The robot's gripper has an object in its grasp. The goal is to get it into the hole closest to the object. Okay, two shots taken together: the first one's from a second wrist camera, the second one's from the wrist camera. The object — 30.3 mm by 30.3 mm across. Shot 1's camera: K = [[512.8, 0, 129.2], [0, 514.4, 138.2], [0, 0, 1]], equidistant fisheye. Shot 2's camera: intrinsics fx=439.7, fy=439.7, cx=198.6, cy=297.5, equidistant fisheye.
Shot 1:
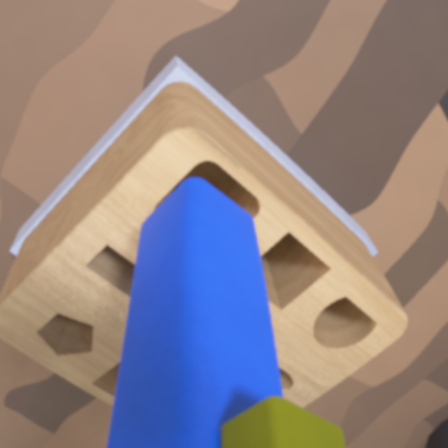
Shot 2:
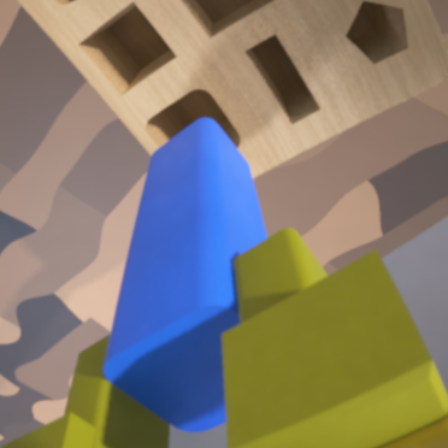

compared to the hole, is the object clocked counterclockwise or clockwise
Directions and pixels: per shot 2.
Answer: counterclockwise

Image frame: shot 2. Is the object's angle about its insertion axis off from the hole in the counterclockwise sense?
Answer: Yes.

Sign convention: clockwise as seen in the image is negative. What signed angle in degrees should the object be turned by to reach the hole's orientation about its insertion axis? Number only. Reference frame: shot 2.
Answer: -2.7

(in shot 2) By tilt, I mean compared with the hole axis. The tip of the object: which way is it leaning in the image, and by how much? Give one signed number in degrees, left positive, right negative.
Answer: 2.9°

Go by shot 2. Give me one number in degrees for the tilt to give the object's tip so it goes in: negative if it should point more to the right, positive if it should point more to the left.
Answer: -2.9°

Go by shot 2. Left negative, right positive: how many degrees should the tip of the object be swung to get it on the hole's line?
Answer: 2.9°

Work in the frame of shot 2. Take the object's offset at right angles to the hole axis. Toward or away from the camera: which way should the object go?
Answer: Toward the camera

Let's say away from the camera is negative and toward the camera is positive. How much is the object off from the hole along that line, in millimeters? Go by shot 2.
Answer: -4.6 mm

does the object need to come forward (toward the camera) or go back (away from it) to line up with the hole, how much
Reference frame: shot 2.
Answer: forward, 4.6 mm

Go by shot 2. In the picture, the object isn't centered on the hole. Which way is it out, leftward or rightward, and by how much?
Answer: Rightward, 4.8 mm

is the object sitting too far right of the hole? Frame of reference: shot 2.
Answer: yes

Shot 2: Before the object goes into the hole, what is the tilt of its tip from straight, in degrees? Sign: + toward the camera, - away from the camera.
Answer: -3.1°
